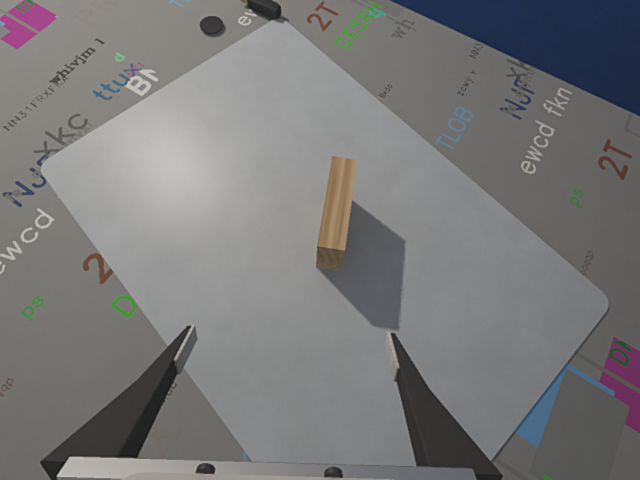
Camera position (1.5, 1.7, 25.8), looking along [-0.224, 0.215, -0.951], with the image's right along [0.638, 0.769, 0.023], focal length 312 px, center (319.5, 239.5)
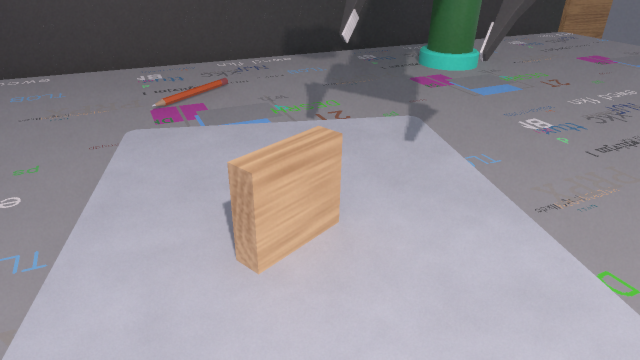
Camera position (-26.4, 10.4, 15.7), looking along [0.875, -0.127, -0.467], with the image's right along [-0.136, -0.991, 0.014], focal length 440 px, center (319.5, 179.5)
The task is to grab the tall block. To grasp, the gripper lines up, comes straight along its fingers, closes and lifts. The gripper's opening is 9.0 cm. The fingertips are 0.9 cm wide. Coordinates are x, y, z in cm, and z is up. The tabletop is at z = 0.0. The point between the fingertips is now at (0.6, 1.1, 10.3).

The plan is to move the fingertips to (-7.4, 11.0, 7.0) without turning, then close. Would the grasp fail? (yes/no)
yes

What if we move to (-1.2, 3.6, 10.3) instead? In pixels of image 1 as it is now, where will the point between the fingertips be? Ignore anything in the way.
(308, 273)

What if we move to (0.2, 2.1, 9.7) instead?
(302, 314)
